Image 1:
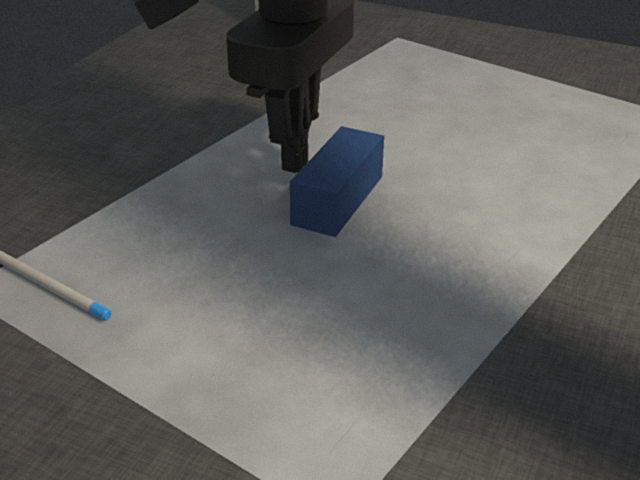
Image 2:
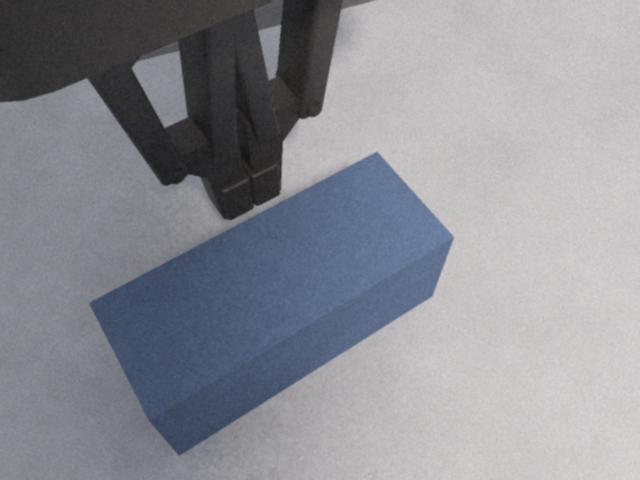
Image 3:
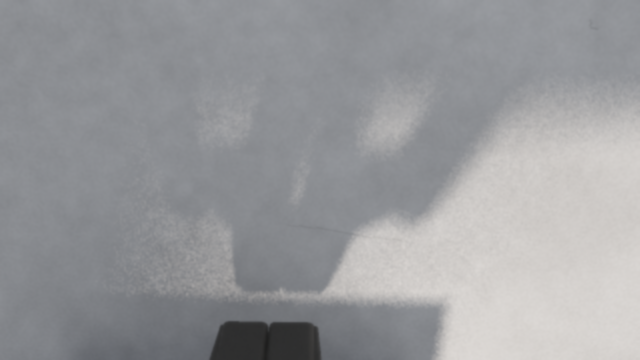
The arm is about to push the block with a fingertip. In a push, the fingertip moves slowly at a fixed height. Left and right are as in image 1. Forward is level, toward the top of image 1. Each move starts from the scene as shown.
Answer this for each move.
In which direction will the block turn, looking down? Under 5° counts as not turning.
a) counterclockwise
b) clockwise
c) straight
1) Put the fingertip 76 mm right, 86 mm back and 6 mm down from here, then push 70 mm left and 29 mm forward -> b
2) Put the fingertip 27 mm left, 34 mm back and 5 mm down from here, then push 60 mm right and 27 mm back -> a
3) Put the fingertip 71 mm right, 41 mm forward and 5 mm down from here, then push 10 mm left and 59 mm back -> b
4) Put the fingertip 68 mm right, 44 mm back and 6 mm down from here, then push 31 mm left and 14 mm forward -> c
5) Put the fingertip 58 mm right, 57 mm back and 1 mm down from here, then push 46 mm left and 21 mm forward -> b
